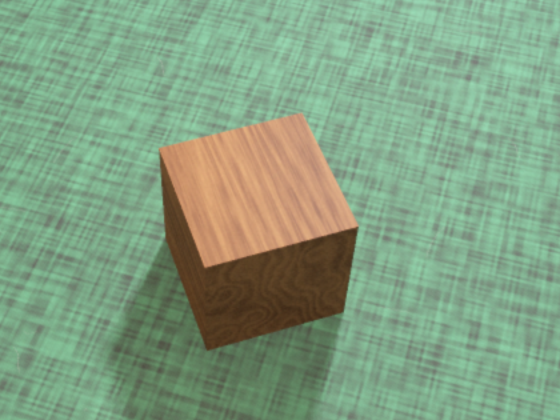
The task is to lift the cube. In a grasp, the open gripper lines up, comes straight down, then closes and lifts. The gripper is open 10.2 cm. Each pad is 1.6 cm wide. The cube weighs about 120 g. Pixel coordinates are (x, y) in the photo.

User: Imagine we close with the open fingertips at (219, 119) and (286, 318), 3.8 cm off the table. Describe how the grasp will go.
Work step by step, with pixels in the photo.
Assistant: Way in: clear.
The fingers overlap it by 2.1 cm from their tips.
Width at the pads: 5.9 cm
Once gripped, the pads press on it head-on.
Weight: about 120 g
Center of mass: (254, 232), 0.1 cm horizontally from the middle of where it's gripped
The pads can hold that.
Answer: It's held firmly, and lifts cleanly.
